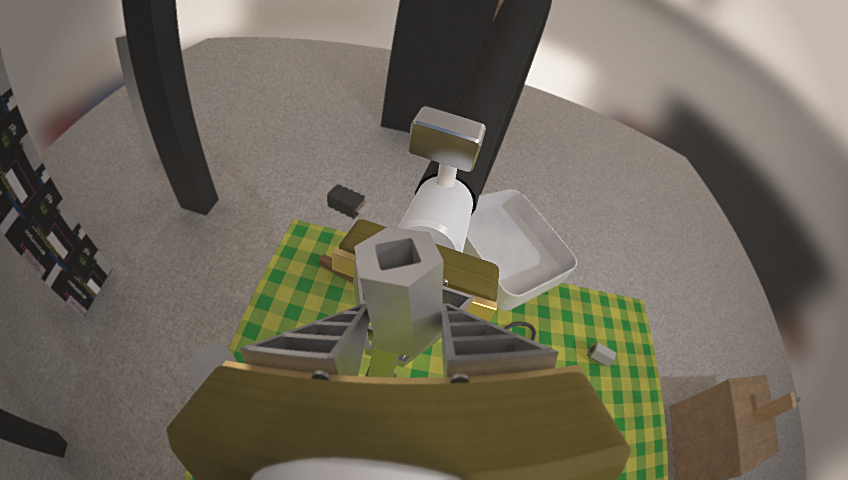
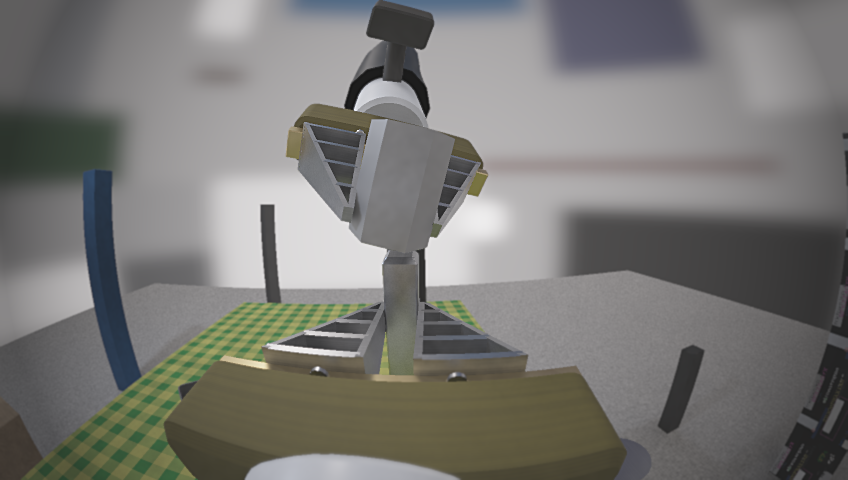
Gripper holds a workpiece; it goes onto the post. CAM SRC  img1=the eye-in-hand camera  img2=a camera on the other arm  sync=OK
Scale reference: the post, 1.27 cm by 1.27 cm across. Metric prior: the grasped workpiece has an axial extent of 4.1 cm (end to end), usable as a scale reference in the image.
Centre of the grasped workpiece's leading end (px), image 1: [405, 327]
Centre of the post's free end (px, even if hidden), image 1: [393, 325]
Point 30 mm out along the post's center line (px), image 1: [405, 281]
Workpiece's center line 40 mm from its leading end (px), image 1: [397, 255]
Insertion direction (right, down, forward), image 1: [-0.22, 0.75, 0.62]
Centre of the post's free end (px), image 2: [400, 253]
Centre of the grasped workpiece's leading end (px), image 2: [387, 238]
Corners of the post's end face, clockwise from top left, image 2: [388, 249], [415, 249], [414, 258], [384, 257]
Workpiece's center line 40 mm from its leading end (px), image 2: [412, 130]
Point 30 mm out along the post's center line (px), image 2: [399, 170]
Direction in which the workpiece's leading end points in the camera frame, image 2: [-0.24, 0.94, 0.22]
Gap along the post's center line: 4.9 mm
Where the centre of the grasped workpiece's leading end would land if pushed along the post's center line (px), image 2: [387, 251]
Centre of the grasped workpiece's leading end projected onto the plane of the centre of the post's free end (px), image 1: [403, 333]
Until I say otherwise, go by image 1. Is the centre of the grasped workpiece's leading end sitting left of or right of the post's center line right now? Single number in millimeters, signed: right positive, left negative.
4.9
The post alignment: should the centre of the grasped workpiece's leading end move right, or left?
Left
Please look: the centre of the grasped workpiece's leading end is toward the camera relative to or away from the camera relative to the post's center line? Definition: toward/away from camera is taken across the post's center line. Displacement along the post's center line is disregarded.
Toward
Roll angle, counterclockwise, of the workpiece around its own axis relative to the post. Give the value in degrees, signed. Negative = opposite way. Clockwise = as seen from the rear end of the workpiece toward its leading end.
30
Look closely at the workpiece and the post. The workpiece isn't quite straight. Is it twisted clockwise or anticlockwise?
anticlockwise
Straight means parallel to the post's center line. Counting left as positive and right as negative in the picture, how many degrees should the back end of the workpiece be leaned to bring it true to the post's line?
-14°
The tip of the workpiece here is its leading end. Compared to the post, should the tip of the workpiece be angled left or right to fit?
Left.
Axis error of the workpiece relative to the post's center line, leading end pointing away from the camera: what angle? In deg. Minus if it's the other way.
0
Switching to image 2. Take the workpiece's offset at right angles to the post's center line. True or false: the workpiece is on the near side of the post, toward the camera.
False
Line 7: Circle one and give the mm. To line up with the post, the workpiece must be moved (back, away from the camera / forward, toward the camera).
Forward, toward the camera, 2.9 mm
